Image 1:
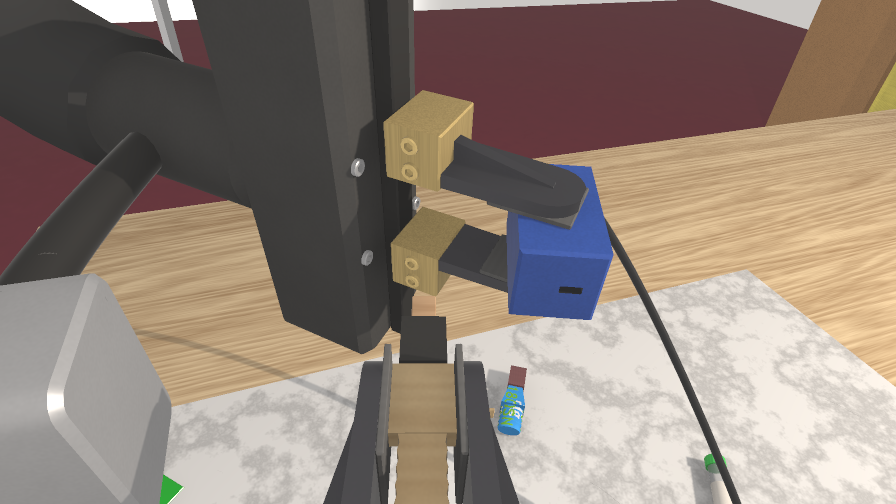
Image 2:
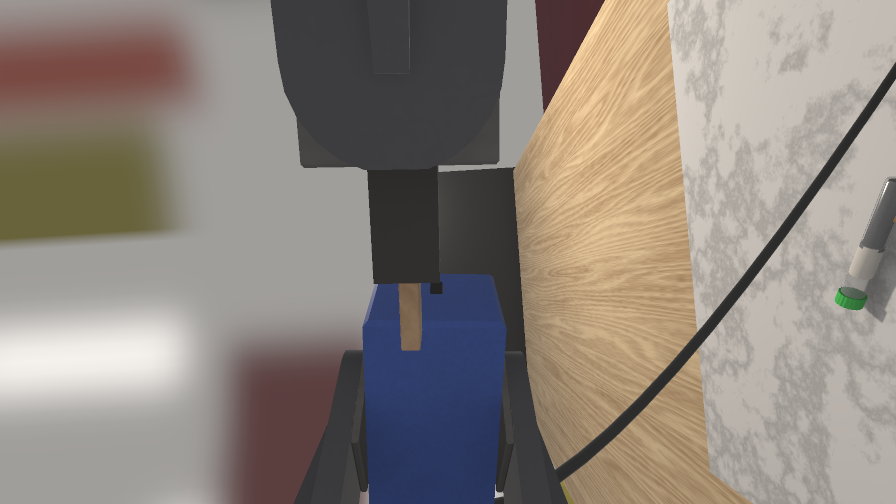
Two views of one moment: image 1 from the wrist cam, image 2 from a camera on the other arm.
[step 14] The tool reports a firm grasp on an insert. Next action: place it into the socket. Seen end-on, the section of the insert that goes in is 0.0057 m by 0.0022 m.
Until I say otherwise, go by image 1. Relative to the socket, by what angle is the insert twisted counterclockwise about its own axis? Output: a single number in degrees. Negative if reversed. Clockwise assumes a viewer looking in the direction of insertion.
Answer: 0
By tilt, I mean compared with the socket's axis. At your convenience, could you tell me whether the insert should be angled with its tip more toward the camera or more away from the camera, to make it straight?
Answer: Toward
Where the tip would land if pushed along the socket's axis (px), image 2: (412, 406)
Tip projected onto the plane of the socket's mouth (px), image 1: (427, 271)
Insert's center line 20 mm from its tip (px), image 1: (423, 366)
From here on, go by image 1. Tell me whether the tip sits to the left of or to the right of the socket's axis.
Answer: Left
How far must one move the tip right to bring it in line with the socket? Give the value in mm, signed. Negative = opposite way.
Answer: 37
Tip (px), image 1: (423, 299)
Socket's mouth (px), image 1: (570, 290)
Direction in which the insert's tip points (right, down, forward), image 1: [-0.03, -0.64, 0.76]
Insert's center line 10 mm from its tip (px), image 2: (409, 261)
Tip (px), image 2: (412, 340)
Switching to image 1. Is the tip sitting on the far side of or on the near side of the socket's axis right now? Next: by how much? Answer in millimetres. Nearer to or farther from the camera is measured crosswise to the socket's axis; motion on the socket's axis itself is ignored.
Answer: Near side, 7 mm
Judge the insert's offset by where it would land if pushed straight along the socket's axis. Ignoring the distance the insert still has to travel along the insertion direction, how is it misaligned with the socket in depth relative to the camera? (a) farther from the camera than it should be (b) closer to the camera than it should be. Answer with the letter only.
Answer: b
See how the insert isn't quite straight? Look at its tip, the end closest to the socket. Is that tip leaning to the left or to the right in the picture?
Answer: Left
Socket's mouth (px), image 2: (436, 287)
